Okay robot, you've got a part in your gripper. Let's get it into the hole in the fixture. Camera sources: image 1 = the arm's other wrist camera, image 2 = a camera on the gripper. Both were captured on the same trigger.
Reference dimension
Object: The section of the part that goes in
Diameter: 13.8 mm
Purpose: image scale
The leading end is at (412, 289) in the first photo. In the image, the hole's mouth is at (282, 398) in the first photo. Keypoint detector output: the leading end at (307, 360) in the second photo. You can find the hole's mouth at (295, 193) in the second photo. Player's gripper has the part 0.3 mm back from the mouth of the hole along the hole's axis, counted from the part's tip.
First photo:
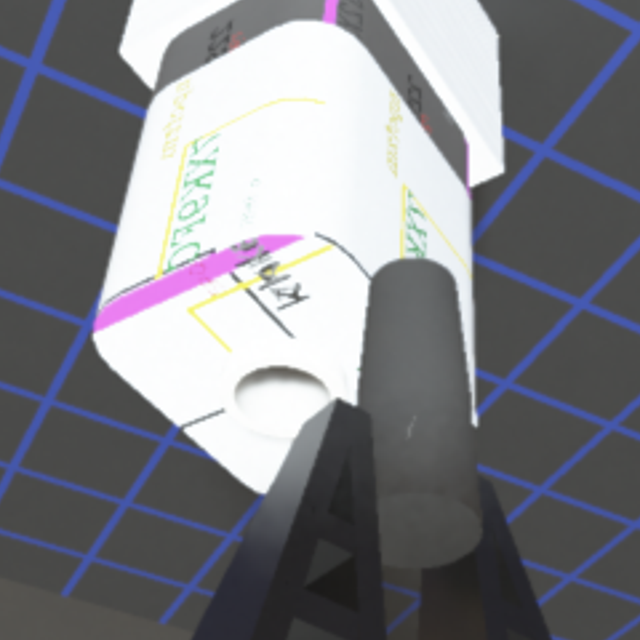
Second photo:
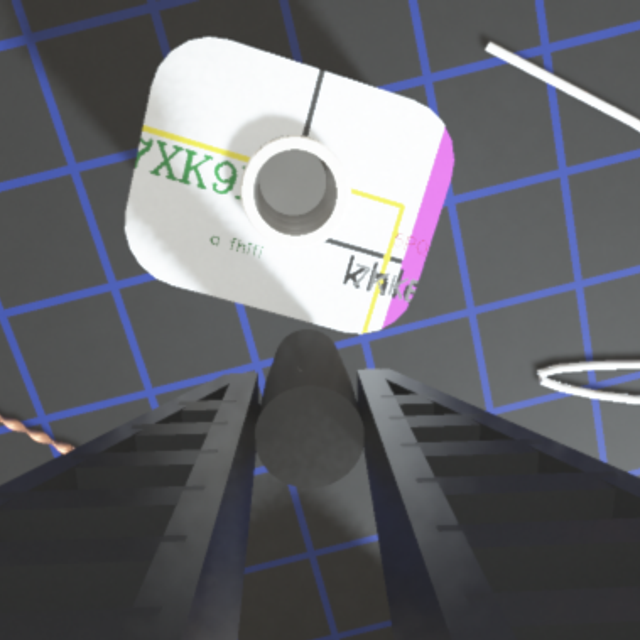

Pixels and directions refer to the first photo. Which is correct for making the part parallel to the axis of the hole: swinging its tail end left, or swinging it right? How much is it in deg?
1° left

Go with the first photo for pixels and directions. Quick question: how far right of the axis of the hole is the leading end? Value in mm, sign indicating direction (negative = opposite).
+16.4

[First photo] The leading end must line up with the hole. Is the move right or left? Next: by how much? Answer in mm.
16.4 mm left

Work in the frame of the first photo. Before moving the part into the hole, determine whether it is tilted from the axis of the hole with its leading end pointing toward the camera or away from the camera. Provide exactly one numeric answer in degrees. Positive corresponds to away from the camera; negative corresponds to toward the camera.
0

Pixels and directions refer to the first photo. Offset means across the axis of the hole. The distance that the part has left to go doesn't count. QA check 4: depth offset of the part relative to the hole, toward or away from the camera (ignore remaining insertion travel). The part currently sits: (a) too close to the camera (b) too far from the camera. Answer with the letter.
a
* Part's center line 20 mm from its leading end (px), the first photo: (413, 409)
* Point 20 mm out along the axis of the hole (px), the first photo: (270, 513)
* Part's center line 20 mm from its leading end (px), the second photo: (308, 396)
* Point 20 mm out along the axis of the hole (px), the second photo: (297, 202)
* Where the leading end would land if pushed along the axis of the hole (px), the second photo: (307, 360)
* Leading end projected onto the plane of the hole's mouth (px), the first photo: (412, 287)
